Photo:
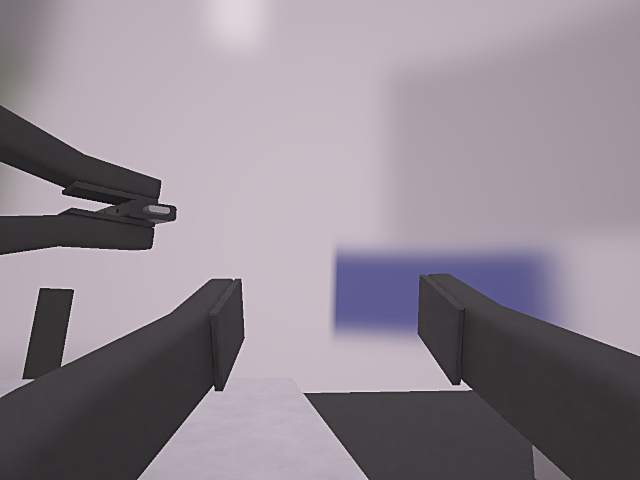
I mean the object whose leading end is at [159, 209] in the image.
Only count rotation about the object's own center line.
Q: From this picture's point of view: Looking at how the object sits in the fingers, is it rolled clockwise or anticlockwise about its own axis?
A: Anticlockwise
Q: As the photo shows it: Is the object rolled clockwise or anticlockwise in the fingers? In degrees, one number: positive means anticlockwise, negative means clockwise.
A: +4
